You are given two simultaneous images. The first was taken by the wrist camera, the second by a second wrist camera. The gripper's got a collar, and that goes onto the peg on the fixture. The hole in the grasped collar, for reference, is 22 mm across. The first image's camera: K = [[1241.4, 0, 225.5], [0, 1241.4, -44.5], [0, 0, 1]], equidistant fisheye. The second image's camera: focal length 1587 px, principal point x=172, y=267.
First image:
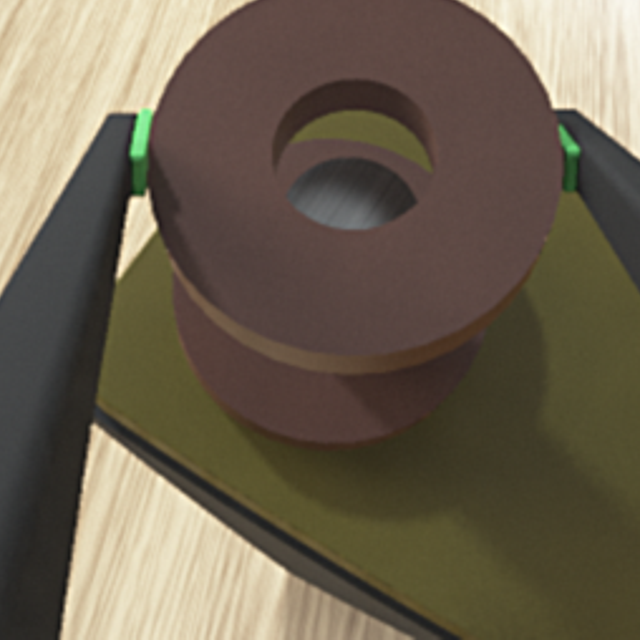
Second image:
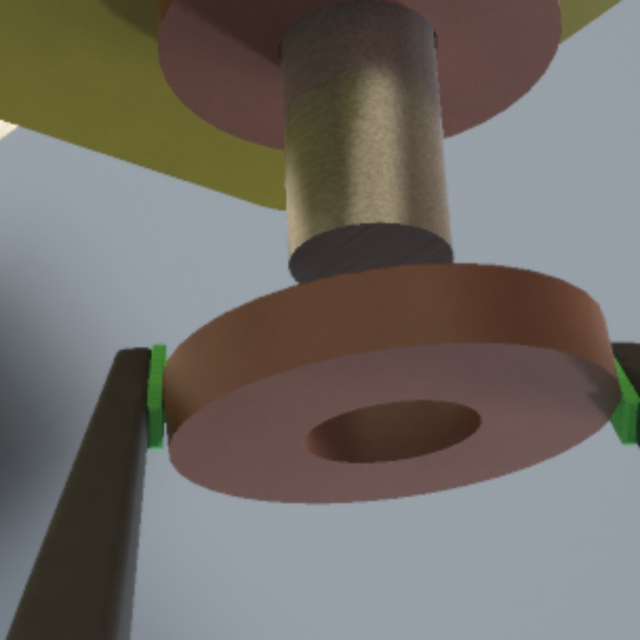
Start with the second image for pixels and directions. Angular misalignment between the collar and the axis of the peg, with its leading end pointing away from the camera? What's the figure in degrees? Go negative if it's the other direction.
-3

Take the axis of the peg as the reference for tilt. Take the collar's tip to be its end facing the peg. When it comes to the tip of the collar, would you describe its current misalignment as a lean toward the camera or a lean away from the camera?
Toward

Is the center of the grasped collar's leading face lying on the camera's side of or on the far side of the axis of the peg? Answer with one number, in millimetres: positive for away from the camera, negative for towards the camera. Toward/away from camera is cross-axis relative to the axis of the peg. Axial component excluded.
+2

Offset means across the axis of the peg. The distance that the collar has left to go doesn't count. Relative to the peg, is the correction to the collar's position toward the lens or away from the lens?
Toward the lens

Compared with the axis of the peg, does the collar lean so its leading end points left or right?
left

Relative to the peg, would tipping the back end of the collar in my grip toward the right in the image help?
No

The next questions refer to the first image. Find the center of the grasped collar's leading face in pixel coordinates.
x=354, y=181

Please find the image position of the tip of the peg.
x=351, y=222

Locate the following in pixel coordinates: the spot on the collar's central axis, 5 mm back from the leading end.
x=354, y=166

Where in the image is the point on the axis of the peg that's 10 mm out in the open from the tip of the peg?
x=357, y=200

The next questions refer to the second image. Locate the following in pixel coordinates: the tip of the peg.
x=370, y=263

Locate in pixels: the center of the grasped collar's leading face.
x=380, y=359

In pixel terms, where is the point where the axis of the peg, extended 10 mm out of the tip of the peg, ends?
x=375, y=333

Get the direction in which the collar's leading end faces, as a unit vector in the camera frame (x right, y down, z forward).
[-0.09, -0.90, 0.43]

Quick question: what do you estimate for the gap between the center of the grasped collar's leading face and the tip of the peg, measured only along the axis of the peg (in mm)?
13 mm

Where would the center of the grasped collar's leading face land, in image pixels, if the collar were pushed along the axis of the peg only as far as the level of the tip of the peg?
x=375, y=269

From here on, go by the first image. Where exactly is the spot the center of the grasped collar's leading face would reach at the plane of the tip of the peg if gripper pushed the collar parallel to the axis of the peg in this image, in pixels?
x=346, y=211
